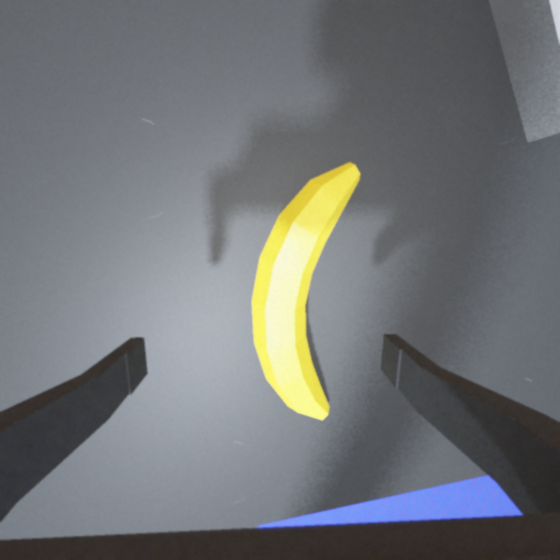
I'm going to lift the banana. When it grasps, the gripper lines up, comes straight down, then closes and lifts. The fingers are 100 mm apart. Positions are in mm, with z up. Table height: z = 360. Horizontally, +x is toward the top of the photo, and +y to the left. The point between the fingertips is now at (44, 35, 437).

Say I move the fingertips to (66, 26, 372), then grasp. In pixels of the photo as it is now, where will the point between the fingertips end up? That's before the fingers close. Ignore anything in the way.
(280, 274)

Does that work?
Yes
